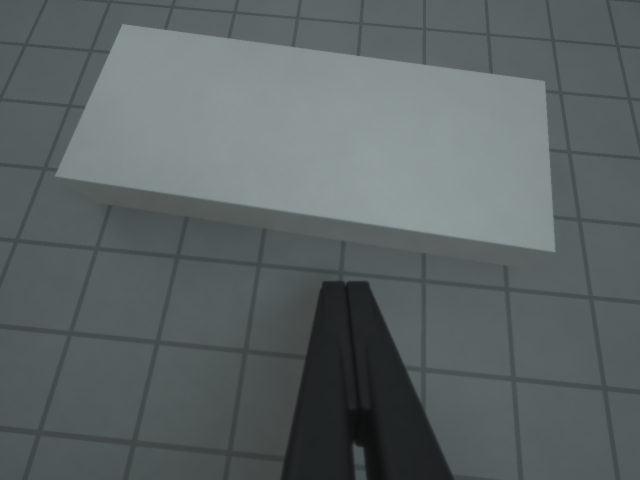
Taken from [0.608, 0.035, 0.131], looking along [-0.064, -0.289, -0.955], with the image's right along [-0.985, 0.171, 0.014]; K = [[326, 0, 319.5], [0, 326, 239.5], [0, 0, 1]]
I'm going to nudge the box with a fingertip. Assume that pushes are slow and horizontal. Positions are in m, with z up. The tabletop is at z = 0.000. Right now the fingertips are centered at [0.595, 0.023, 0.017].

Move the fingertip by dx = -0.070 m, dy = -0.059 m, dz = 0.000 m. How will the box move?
It slides, and turns counterclockwise by about 30° (seen from above).

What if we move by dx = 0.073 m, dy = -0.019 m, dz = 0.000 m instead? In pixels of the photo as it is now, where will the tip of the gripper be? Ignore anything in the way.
[130, 280]

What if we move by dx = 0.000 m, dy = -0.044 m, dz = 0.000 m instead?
[322, 187]
